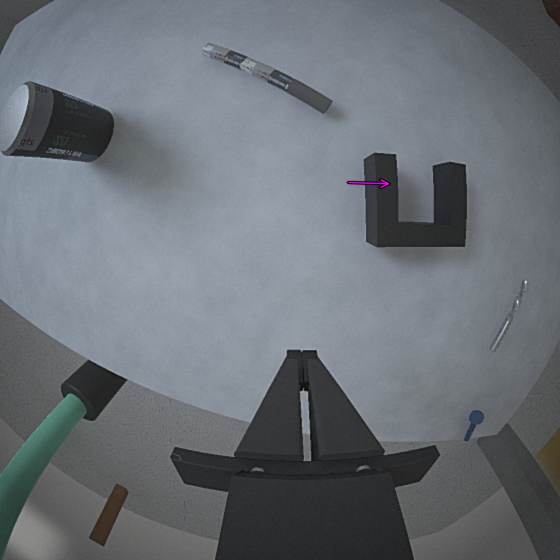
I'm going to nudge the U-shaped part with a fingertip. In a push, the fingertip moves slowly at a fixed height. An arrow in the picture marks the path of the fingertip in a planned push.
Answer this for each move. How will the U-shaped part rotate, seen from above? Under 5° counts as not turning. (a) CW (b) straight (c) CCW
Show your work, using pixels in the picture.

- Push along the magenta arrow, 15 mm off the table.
Center of mass: [418, 210]
Path: [348, 182] to [388, 183]
Looking along the push, its line passes 23 mm left of the center of mass.
Pushing on the left turns it clockwise.
Answer: a
